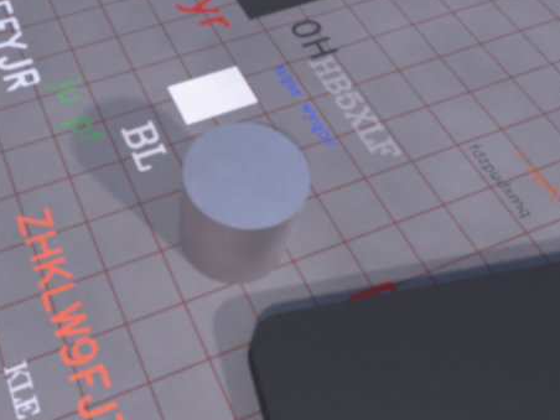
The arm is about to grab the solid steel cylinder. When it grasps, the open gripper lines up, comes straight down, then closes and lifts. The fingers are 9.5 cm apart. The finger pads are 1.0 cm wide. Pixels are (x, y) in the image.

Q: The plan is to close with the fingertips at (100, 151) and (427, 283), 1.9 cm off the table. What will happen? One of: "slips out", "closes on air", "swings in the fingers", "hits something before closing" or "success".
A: success
